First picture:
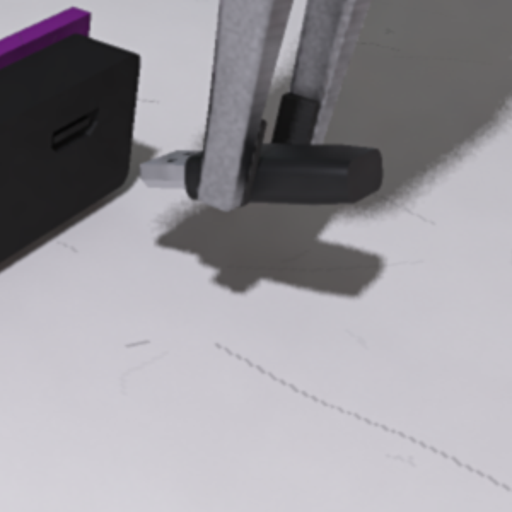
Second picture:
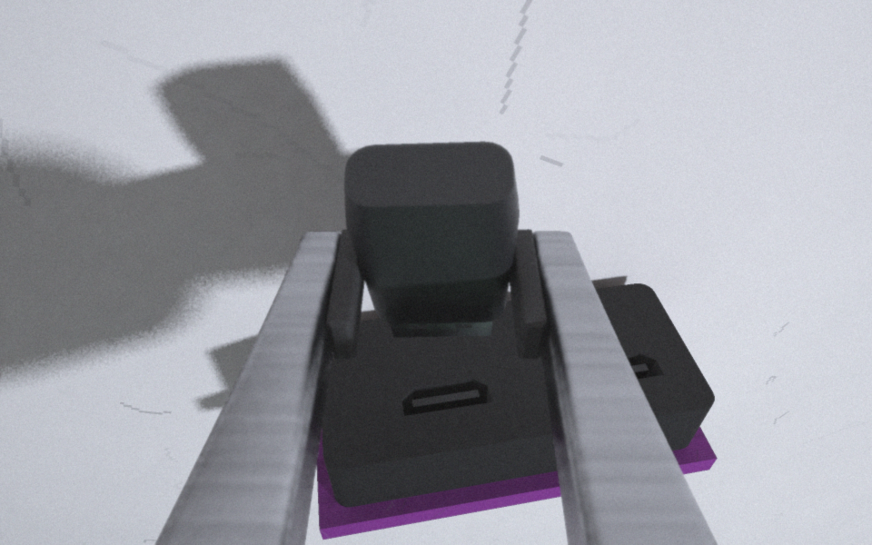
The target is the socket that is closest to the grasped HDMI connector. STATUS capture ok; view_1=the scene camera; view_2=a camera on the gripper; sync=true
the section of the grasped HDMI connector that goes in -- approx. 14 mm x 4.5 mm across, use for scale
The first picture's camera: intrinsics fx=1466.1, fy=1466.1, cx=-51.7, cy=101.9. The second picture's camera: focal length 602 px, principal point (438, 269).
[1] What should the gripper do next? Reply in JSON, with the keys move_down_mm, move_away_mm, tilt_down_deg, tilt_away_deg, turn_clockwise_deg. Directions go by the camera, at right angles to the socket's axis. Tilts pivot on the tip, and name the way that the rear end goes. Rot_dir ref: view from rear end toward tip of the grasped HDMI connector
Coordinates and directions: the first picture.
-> {"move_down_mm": -0.8, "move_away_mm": -1.0, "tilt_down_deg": 17, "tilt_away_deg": 4, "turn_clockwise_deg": -10}
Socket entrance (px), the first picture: (75, 132)
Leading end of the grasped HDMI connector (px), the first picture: (159, 169)
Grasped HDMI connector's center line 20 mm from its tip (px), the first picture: (266, 172)
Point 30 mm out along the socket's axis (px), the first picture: (220, 188)
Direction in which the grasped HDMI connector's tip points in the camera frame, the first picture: [-0.80, 0.00, 0.59]
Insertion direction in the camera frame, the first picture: [-0.77, -0.31, 0.56]
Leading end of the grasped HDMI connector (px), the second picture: (442, 322)
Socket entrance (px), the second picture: (445, 395)
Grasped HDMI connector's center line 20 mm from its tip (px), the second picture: (436, 259)
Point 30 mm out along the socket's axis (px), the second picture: (447, 269)
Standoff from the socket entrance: 18 mm
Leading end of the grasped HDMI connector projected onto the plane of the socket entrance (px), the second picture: (441, 389)
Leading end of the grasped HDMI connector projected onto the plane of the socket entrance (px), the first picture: (76, 137)
